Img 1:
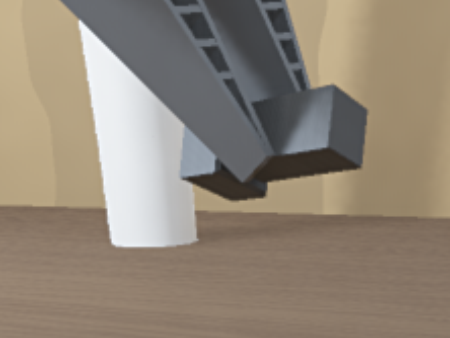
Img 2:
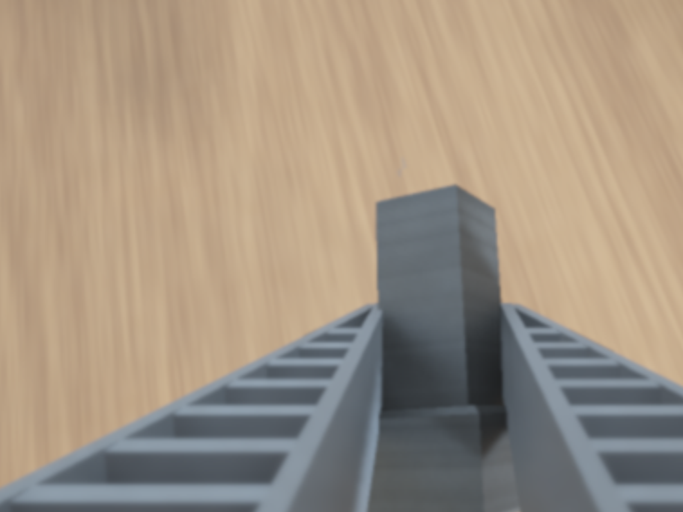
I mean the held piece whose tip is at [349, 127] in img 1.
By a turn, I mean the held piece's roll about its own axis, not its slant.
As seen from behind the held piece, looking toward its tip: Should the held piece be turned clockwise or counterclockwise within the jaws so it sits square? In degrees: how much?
Clockwise, 28°
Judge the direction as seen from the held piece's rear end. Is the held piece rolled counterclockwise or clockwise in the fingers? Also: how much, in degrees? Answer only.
Counterclockwise, 28°
